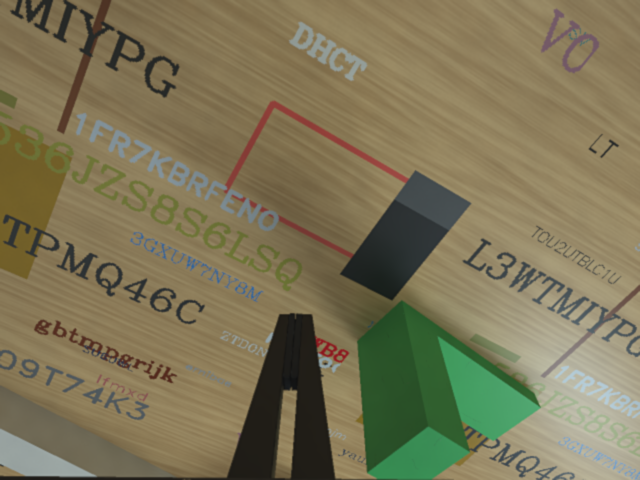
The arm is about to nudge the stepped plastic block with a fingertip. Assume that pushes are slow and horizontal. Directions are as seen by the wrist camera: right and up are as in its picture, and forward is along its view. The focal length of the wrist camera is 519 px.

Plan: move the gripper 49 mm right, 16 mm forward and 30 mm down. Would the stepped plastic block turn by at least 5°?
Yes.

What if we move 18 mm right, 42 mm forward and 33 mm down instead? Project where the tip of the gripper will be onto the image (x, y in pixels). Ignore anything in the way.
(344, 384)
